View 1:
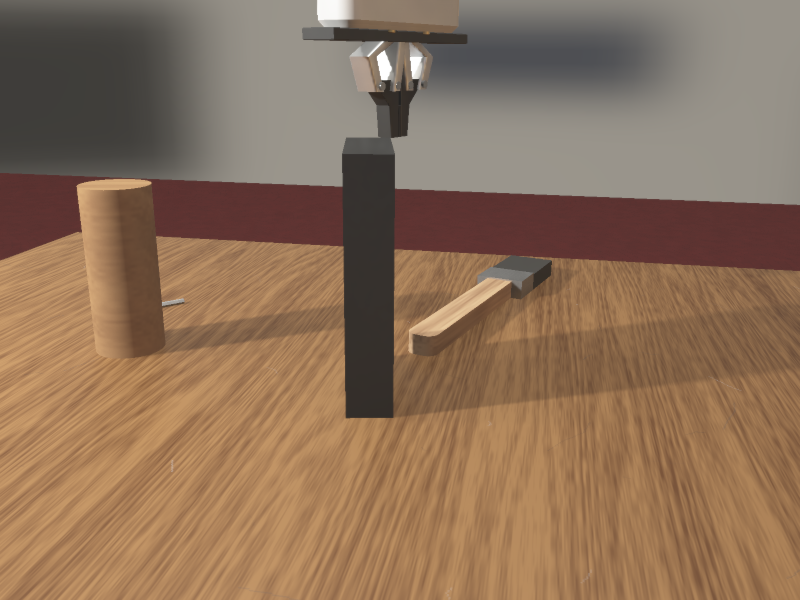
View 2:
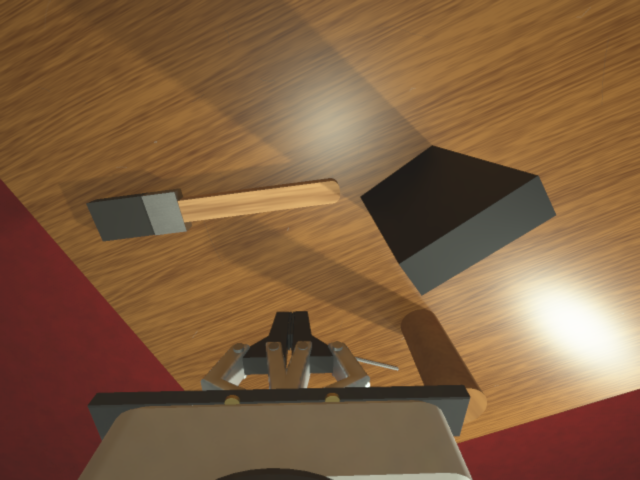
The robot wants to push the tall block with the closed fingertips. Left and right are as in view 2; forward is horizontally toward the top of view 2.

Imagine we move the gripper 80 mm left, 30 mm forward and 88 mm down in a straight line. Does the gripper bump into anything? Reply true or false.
false
